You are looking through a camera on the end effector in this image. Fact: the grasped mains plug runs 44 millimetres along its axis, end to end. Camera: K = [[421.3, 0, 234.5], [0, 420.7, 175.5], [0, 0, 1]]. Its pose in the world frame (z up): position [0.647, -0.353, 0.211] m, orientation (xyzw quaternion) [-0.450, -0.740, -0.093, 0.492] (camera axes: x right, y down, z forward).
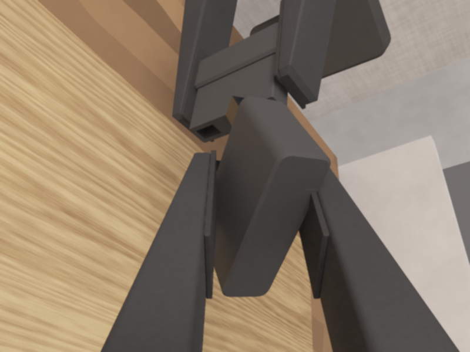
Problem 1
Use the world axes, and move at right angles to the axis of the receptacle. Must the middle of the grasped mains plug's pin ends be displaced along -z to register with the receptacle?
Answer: no
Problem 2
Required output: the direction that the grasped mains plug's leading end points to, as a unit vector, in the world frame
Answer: [-0.90, -0.04, -0.44]
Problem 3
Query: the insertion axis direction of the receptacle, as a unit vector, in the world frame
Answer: [-0.99, -0.12, 0.09]
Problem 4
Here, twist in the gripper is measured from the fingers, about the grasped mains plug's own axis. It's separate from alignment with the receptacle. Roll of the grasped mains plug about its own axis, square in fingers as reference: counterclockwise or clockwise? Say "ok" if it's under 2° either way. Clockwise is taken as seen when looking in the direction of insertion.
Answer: clockwise
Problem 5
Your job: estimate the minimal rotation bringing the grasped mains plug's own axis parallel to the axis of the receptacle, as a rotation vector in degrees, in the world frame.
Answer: [-3, 31, 4]
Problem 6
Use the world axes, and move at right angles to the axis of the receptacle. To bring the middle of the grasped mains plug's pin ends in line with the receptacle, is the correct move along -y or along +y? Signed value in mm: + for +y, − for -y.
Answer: +2
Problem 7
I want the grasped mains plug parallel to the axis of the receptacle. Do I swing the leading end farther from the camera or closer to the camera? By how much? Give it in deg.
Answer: 25° closer
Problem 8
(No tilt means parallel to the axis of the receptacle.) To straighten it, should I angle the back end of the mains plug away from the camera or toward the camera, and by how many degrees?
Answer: Away from the camera, 25 degrees
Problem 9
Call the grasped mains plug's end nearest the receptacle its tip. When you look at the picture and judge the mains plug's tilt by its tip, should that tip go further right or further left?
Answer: The tip should go further right.
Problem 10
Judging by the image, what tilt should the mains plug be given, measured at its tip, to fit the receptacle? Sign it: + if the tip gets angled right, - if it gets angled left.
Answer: 20°
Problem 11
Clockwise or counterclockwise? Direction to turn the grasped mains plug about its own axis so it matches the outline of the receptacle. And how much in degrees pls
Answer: 34° clockwise
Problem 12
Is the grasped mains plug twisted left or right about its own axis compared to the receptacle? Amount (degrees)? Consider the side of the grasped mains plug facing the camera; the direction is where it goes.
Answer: 34° left
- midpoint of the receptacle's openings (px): [235, 121]
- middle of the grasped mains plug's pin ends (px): [223, 137]
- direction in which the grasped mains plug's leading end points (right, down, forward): [-0.27, -0.57, 0.77]
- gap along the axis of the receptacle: 7 mm
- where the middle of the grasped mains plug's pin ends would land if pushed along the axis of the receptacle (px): [226, 120]
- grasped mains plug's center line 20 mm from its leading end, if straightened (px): [214, 194]
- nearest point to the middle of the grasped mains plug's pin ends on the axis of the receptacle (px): [232, 138]
